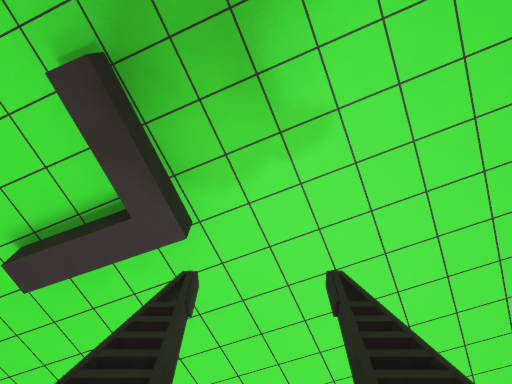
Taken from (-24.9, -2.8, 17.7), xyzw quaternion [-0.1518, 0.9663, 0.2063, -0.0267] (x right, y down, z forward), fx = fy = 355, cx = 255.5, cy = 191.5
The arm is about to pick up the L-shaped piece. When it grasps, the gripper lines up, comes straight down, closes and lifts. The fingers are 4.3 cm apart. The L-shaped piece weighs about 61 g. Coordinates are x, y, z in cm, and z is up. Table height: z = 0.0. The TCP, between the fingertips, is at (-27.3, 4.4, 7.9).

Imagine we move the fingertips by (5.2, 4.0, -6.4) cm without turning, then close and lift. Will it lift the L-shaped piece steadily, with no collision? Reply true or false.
false

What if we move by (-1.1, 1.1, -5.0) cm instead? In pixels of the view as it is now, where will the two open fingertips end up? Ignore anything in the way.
(232, 237) and (321, 236)

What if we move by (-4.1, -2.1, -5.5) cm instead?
(311, 193) and (403, 193)
